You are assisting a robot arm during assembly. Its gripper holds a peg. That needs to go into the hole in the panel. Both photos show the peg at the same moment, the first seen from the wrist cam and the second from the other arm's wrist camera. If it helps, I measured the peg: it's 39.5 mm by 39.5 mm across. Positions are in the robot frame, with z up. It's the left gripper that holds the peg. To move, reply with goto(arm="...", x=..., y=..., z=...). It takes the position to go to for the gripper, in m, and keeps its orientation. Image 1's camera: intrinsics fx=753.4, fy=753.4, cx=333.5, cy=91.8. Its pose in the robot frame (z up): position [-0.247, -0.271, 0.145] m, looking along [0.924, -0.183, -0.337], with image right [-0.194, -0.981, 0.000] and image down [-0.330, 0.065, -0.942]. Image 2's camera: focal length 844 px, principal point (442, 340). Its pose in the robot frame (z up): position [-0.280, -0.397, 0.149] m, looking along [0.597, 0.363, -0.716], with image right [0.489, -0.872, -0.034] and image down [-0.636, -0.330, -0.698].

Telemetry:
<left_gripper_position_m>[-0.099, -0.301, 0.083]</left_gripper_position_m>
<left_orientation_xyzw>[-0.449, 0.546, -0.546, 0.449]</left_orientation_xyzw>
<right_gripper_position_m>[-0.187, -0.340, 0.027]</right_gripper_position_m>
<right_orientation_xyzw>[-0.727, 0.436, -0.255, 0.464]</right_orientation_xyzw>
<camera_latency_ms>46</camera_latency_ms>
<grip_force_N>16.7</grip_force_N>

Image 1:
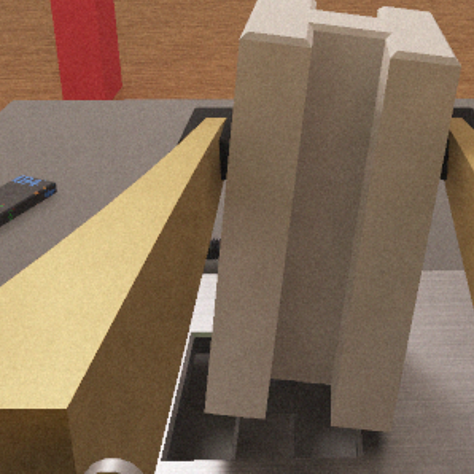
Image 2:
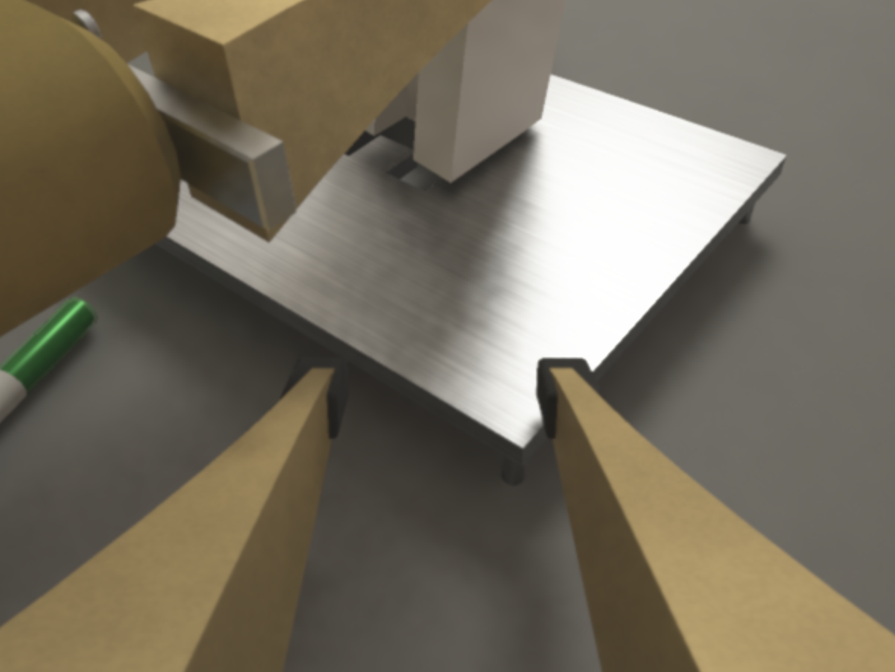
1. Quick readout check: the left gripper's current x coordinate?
-0.099 m
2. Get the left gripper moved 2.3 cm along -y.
goto(arm="left", x=-0.099, y=-0.324, z=0.083)
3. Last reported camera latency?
46 ms
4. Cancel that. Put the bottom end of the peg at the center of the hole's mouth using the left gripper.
goto(arm="left", x=-0.100, y=-0.293, z=0.079)
